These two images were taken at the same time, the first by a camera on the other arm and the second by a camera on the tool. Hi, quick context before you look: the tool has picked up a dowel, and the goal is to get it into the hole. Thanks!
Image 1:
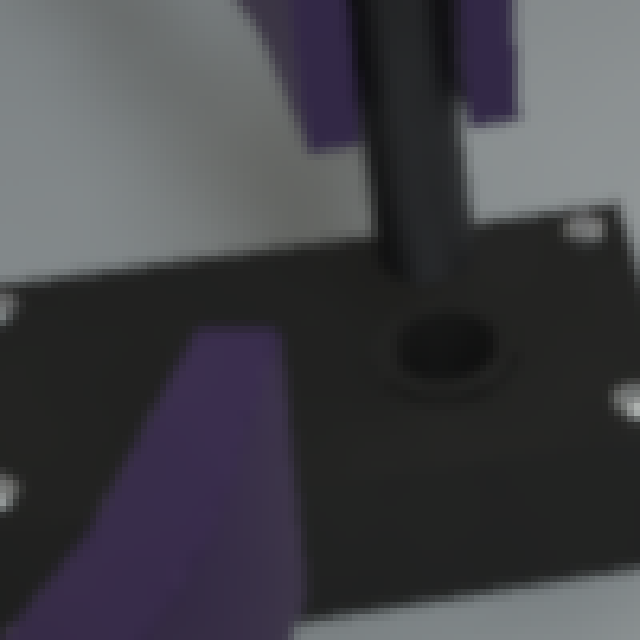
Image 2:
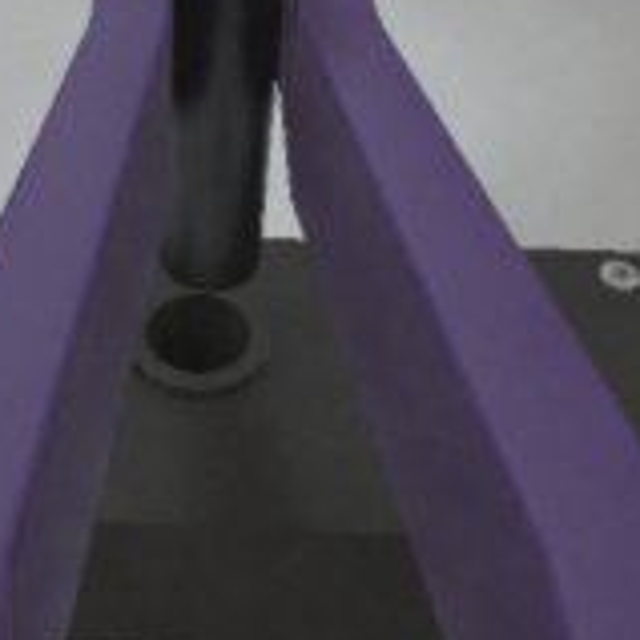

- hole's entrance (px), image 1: [445, 345]
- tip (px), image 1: [427, 258]
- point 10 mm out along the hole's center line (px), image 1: [440, 281]
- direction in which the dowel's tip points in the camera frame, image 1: [0.02, 0.79, 0.62]
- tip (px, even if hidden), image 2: [208, 262]
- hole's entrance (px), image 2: [198, 332]
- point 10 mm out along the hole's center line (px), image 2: [199, 269]
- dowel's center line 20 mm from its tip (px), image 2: [218, 125]
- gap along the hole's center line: 12.6 mm
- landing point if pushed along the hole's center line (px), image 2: [207, 342]
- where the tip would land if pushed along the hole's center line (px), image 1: [434, 339]
